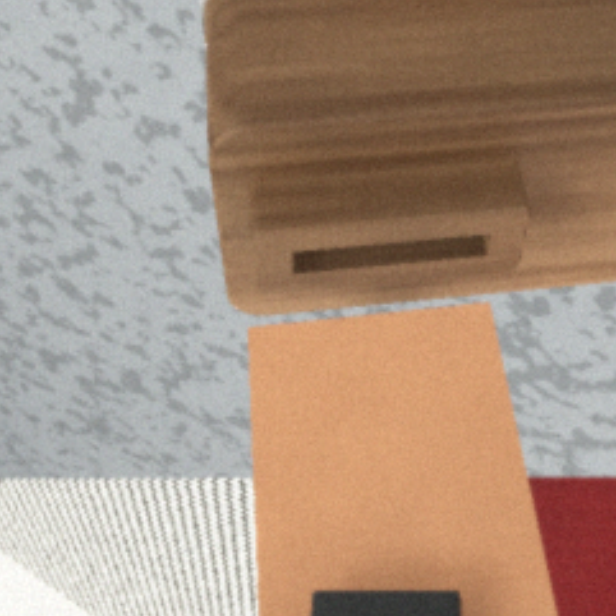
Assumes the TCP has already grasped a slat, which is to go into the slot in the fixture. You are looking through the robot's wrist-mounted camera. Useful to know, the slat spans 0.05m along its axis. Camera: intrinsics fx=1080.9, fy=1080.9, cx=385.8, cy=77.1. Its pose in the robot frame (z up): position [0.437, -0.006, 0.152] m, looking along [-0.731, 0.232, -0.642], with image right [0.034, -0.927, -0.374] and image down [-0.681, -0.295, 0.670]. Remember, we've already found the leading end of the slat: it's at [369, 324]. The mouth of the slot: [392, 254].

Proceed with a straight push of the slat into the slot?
No. Move the slat 4.2 mm right and 21.6 mm farther from the camera. Then push it straight in.
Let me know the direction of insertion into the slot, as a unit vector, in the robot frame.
[0.00, 0.49, -0.87]
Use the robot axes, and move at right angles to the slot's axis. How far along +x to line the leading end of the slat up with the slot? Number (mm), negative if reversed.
-21.0
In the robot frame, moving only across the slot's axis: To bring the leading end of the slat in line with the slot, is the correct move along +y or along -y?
-y
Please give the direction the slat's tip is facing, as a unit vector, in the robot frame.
[-0.02, 0.48, -0.88]
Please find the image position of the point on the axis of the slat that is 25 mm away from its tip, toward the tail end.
[396, 538]
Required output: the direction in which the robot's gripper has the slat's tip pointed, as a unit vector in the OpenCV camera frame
[-0.12, -0.72, 0.69]
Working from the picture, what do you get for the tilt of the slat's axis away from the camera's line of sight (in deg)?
59 deg
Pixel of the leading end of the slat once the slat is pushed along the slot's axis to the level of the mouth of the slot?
[348, 169]
